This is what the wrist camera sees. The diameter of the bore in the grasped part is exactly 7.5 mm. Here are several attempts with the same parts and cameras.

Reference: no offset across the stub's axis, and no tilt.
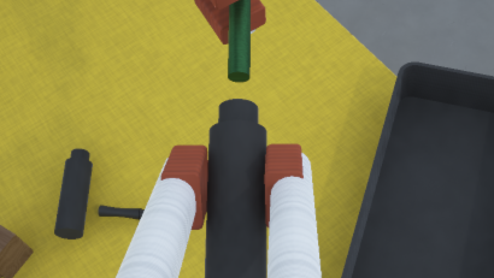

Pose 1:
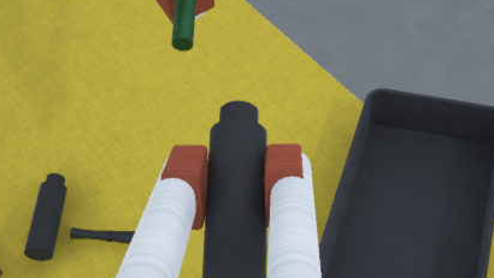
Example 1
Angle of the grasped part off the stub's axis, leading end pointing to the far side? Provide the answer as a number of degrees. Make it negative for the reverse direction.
1.4
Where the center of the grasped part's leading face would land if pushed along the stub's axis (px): [241, 43]

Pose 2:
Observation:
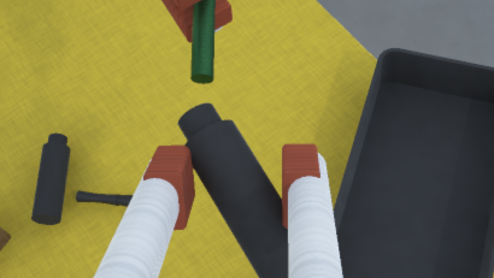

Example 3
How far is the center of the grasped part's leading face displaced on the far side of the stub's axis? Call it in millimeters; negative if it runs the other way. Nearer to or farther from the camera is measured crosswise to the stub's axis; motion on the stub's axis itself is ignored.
0
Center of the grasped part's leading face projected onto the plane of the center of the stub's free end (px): [196, 78]

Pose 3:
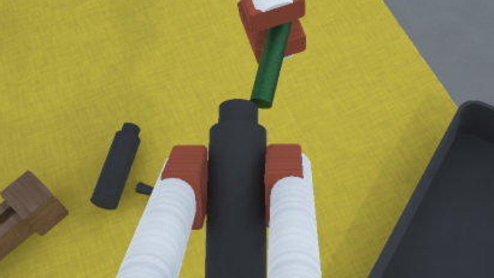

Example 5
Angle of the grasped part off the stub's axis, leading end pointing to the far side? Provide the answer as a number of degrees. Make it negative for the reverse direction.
3.4

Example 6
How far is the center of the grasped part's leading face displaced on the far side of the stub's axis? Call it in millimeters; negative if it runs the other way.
2
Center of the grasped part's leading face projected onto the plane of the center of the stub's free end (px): [240, 100]
